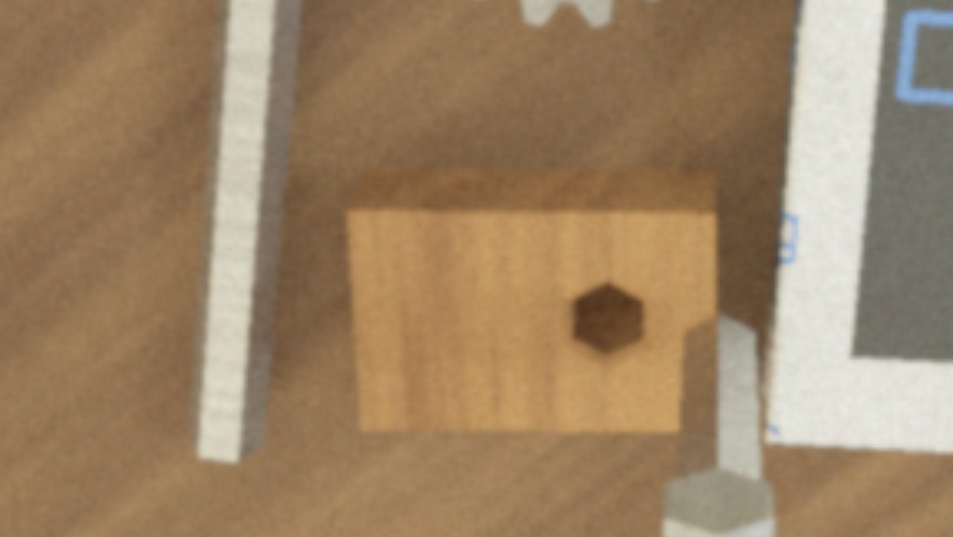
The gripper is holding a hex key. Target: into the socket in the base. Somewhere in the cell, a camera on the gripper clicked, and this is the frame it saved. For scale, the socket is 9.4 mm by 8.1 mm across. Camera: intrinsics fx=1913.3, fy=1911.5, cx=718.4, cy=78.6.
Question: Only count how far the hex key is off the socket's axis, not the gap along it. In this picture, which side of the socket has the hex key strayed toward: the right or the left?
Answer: It has strayed toward the right.
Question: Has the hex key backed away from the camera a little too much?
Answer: No
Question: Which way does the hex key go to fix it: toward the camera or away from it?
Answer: Away from the camera, 1 mm.
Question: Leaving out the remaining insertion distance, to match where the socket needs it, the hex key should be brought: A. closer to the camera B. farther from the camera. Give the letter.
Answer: B
